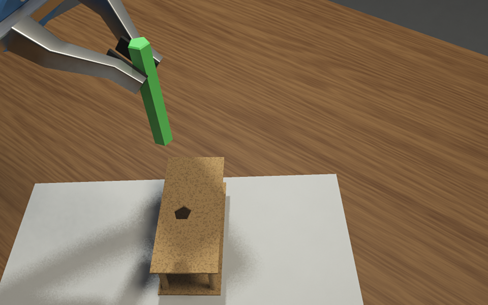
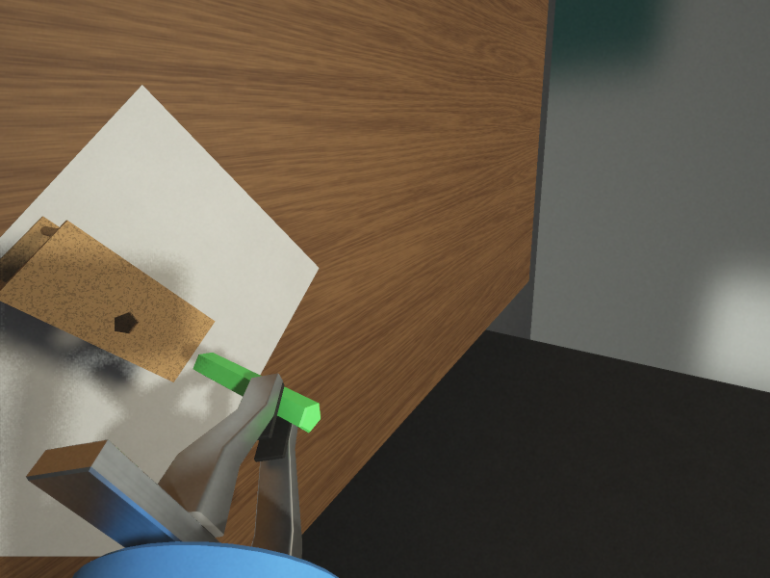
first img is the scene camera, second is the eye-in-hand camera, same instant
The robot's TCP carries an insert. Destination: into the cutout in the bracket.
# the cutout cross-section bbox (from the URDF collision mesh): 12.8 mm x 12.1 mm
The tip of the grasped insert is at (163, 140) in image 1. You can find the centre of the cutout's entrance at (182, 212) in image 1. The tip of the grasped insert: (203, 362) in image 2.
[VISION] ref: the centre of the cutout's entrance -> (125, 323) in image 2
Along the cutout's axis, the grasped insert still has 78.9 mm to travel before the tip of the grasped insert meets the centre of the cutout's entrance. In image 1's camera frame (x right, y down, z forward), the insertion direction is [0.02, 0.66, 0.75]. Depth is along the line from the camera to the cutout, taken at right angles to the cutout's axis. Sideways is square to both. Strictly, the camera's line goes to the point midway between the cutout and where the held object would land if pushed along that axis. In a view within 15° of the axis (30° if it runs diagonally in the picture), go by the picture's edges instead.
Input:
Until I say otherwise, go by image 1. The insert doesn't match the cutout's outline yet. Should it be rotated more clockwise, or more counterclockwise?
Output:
It should be rotated more counterclockwise.
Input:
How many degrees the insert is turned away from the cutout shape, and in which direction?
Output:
20° clockwise
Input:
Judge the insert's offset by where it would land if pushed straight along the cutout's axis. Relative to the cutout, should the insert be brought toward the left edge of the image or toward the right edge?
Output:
It should be brought toward the right edge.
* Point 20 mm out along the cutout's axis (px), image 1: (178, 196)
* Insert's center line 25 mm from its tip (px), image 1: (155, 109)
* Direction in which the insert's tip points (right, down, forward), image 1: [0.05, 0.67, 0.74]
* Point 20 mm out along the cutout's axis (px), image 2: (142, 331)
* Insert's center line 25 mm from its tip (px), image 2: (236, 379)
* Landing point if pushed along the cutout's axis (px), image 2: (123, 326)
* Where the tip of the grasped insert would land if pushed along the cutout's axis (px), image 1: (179, 212)
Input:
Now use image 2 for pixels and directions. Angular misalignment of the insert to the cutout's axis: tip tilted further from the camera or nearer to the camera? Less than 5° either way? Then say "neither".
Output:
neither
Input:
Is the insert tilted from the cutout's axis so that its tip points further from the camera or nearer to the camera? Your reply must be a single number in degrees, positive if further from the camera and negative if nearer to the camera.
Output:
1
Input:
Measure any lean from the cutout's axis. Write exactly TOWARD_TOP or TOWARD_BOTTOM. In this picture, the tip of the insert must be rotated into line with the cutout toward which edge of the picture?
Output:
TOWARD_BOTTOM
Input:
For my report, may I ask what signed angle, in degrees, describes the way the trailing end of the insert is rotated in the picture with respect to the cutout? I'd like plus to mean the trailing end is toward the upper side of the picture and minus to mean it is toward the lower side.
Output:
-2°
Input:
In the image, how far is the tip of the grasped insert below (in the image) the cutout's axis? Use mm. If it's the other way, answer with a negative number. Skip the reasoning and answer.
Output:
1.9
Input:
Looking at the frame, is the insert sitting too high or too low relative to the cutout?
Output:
Too low
